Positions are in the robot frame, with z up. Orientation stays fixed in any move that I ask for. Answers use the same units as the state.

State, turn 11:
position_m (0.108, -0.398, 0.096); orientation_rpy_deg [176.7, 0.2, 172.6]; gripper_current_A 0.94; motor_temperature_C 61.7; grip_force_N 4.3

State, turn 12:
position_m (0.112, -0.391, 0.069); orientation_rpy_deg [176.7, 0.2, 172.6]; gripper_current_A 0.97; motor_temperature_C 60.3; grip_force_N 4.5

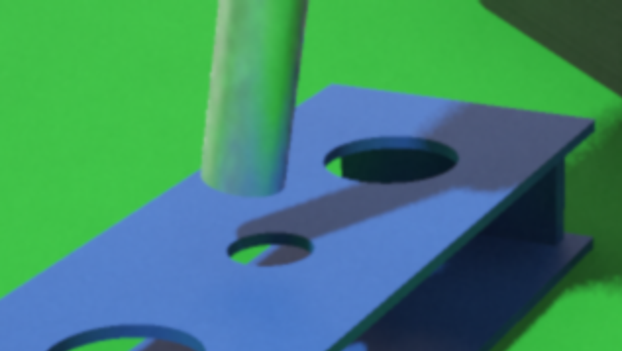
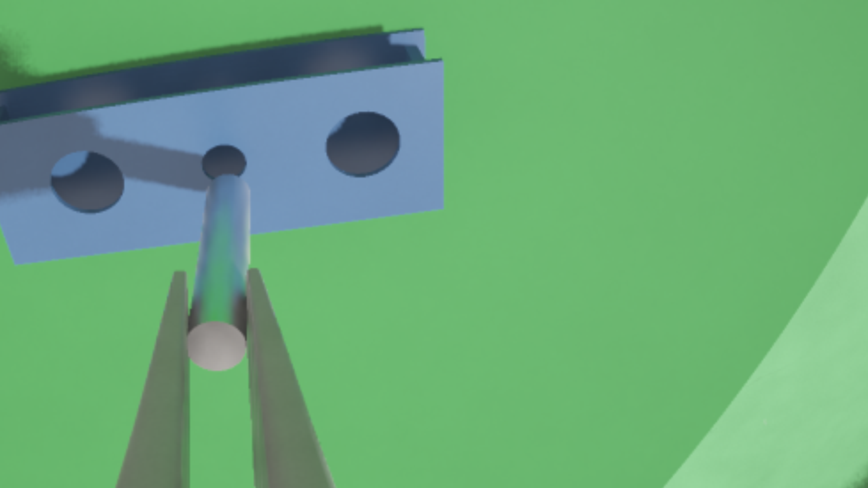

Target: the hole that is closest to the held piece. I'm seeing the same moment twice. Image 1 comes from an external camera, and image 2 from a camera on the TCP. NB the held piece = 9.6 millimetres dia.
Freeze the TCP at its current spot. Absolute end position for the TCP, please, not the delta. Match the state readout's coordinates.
(0.112, -0.391, 0.069)
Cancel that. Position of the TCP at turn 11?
(0.108, -0.398, 0.096)
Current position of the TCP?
(0.112, -0.391, 0.069)
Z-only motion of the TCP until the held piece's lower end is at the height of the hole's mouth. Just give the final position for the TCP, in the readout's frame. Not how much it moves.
(0.112, -0.391, 0.061)
